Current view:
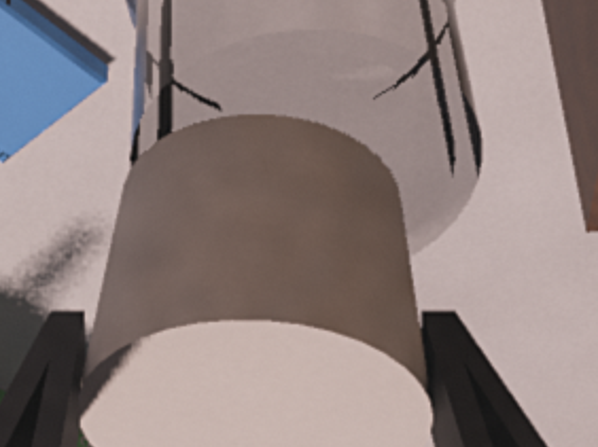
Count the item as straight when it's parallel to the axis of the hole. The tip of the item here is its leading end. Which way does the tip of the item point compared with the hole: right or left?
Right

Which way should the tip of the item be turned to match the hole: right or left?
Left

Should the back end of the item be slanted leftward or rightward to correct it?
It should be slanted rightward.

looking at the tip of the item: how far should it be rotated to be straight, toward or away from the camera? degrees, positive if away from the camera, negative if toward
+6°

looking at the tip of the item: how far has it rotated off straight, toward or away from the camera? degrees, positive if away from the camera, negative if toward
-6°

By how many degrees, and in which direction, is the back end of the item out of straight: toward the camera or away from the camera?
6°, away from the camera

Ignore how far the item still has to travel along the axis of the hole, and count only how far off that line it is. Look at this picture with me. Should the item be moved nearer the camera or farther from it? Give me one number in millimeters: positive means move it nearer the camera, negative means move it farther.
+1.2 mm

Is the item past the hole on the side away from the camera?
Yes

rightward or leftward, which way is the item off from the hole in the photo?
leftward

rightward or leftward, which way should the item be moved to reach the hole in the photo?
rightward
